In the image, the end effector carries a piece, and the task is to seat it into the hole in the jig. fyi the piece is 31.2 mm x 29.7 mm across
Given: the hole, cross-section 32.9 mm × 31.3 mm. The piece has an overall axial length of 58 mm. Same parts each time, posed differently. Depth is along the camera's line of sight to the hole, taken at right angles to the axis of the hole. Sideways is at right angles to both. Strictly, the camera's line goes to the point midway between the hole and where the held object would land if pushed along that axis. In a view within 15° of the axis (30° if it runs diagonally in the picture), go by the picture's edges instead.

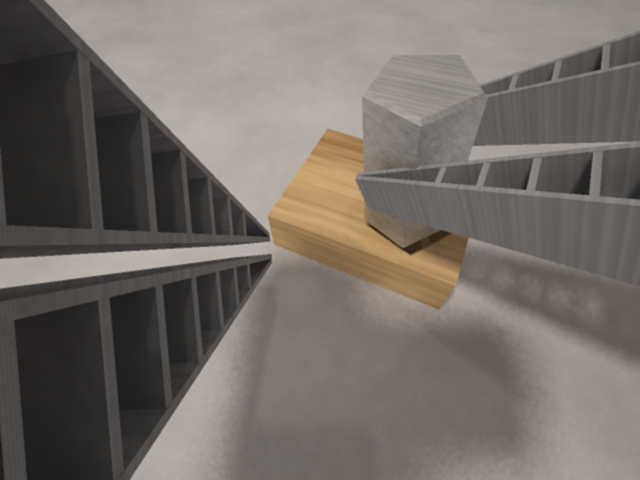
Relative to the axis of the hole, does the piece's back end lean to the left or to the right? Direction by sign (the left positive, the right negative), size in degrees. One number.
5
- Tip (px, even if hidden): (405, 214)
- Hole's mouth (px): (409, 217)
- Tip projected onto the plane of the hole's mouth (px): (403, 221)
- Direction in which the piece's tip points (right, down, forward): [0.12, 0.55, 0.83]

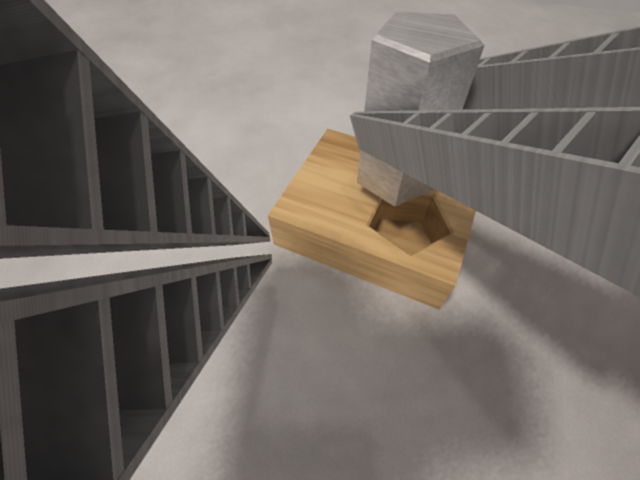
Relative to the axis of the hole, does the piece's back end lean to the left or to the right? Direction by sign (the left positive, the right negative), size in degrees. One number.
1
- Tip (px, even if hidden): (394, 179)
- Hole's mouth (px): (409, 217)
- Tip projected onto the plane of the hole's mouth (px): (391, 191)
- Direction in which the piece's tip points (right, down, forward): [0.01, 0.61, 0.80]

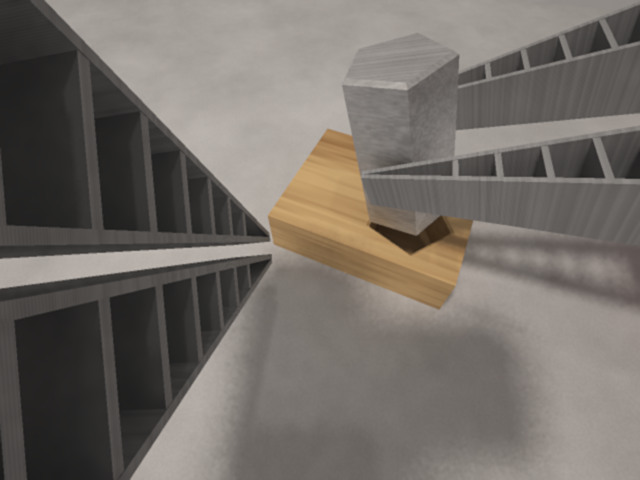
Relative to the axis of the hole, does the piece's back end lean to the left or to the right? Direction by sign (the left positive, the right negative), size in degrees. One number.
15
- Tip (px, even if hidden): (407, 206)
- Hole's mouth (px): (409, 217)
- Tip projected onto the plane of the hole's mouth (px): (404, 217)
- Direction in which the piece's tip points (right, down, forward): [0.24, 0.64, 0.73]

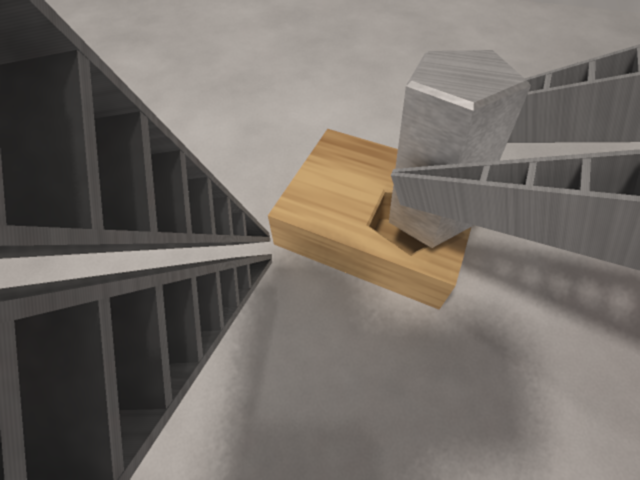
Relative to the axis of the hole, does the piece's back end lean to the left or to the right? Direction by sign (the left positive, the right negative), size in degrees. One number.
5
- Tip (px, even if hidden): (428, 216)
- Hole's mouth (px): (409, 217)
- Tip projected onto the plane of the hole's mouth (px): (425, 223)
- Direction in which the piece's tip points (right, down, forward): [0.07, 0.62, 0.78]

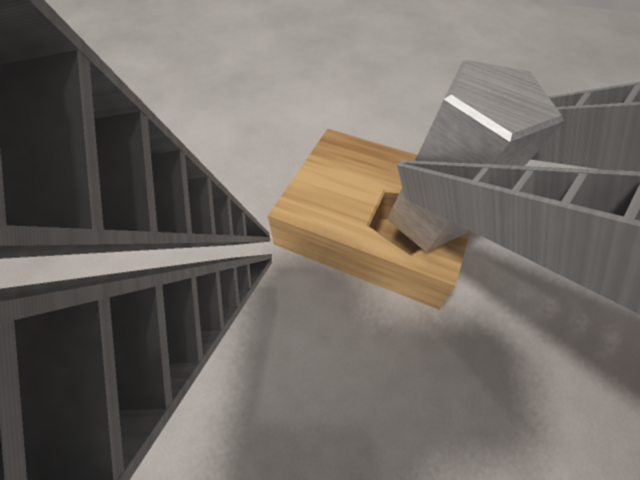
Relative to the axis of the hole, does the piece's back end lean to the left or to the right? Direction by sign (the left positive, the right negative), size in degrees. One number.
-7
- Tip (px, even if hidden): (424, 217)
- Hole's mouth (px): (409, 217)
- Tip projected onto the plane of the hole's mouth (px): (423, 222)
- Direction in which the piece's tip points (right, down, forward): [-0.10, 0.51, 0.86]
